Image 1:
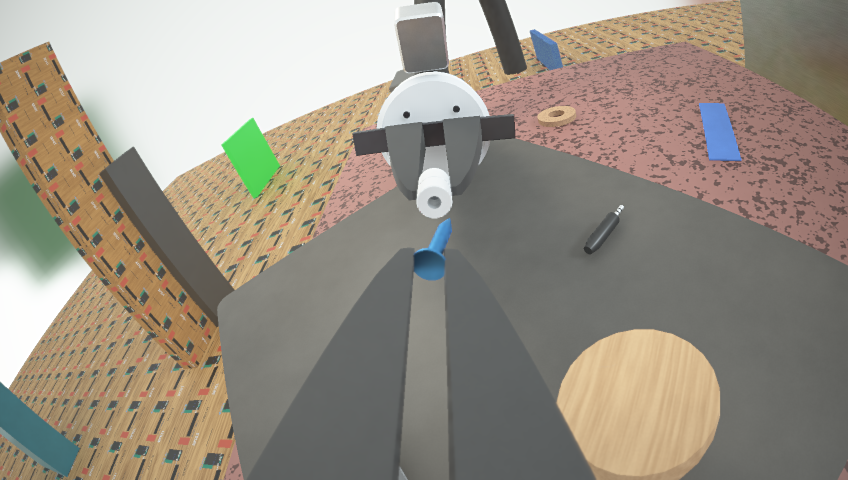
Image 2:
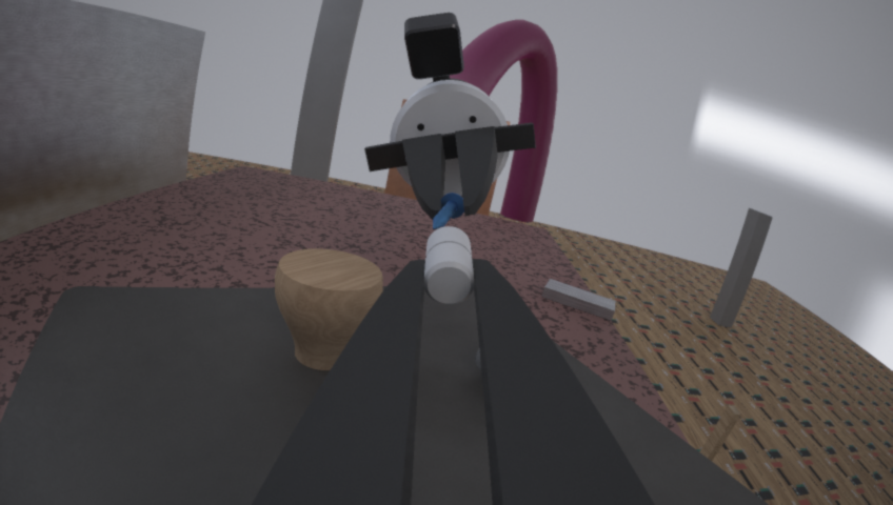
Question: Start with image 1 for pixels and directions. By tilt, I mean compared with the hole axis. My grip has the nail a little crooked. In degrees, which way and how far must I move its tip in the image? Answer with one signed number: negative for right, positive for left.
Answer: 14.1°

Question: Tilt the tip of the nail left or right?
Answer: Left

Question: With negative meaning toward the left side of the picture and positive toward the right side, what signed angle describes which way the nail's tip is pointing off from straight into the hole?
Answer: +14.1°

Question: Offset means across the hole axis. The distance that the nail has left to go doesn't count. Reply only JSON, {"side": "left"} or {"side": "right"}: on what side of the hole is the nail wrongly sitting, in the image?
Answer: {"side": "right"}

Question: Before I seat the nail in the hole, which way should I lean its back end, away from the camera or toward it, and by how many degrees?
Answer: Toward the camera, by 4.7 degrees.
